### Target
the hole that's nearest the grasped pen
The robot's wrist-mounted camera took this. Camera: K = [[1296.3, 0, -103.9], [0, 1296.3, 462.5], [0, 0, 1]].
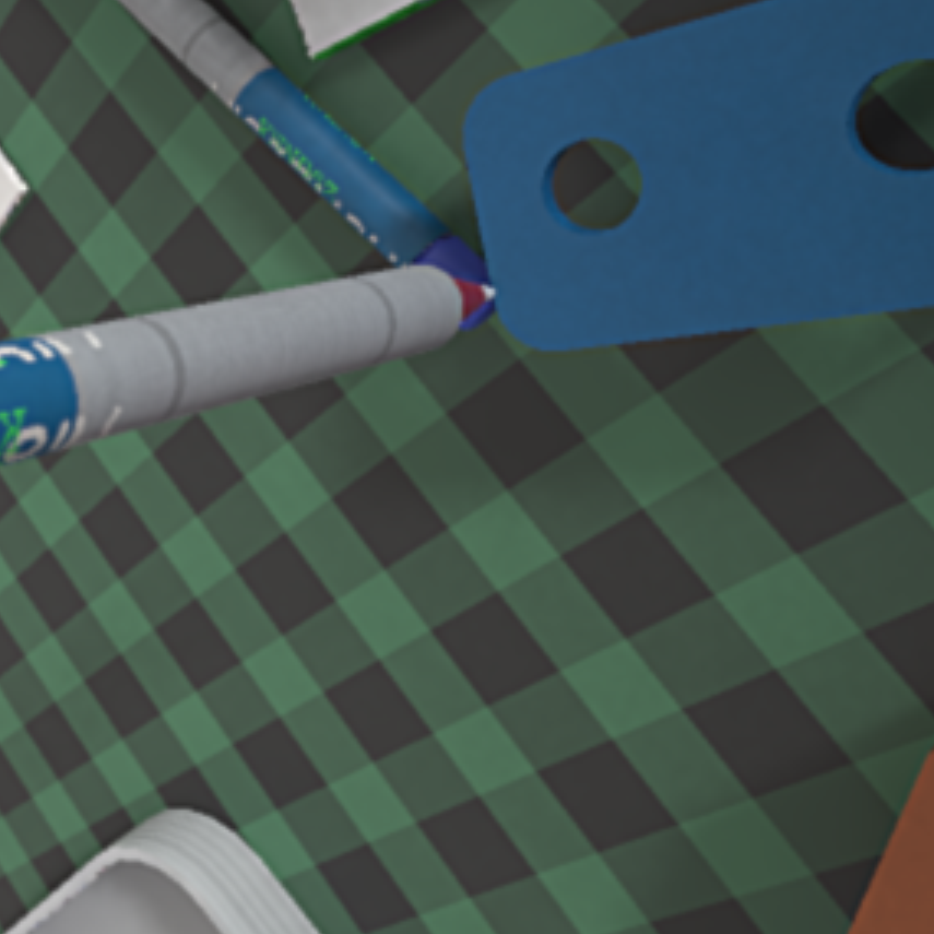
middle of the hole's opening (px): (590, 186)
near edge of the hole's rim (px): (638, 166)
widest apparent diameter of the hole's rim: 102 px
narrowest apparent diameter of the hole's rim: 95 px
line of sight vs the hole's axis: 23°
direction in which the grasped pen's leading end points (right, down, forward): [0.76, -0.19, 0.62]
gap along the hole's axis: 24 mm
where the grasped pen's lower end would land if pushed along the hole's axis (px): (581, 252)
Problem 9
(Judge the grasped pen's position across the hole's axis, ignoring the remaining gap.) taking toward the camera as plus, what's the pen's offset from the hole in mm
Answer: -4 mm
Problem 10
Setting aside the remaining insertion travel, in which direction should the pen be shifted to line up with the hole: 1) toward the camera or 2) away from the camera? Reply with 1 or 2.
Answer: 1
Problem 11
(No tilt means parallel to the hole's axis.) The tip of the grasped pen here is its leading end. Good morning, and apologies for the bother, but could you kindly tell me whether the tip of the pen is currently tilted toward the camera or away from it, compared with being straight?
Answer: Away
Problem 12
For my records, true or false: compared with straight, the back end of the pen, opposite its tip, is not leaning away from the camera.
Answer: True
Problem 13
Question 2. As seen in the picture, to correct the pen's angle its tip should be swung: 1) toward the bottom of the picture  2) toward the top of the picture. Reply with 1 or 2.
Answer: 2
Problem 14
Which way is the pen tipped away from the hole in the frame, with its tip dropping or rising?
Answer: dropping
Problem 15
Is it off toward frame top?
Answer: No
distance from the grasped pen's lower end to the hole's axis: 8 mm
